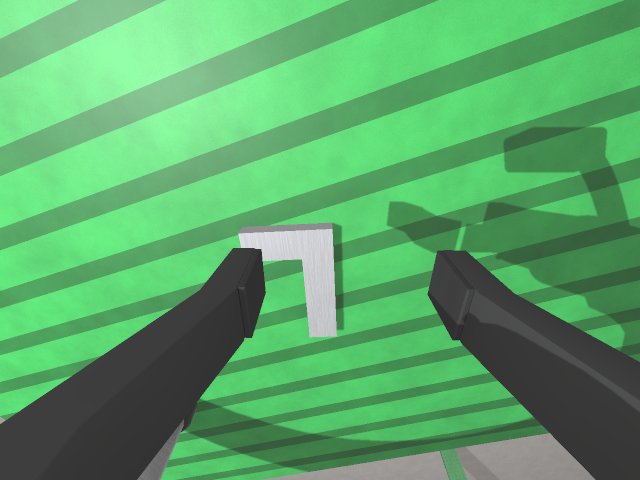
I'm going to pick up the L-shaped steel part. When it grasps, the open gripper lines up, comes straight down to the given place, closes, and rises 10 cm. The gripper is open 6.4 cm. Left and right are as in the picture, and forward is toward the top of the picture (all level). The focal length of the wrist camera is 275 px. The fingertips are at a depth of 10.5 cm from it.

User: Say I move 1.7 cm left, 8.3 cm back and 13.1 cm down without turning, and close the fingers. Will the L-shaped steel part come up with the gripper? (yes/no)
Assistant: yes

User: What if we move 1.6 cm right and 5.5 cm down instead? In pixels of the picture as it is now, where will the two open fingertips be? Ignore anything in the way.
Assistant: (311, 217) and (424, 218)

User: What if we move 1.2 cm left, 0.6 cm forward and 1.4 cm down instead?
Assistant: (241, 240) and (393, 242)

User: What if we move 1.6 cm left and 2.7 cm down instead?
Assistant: (241, 240) and (377, 241)

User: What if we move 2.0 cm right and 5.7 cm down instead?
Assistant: (318, 216) and (431, 217)

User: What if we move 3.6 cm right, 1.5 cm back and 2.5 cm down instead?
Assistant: (350, 269) and (482, 271)

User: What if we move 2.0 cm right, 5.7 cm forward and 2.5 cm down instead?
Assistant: (318, 104) and (491, 105)

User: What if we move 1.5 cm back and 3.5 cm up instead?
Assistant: (245, 380) and (465, 383)

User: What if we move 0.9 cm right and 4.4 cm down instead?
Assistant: (296, 225) and (418, 226)
